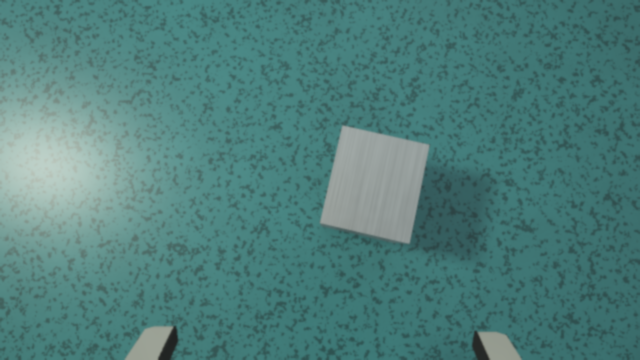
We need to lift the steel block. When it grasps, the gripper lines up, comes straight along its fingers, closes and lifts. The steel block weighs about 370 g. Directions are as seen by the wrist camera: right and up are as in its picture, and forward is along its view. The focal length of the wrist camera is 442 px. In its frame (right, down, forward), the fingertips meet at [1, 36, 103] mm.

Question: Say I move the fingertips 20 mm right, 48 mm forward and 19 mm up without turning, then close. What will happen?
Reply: The fingers miss it, and close on air.
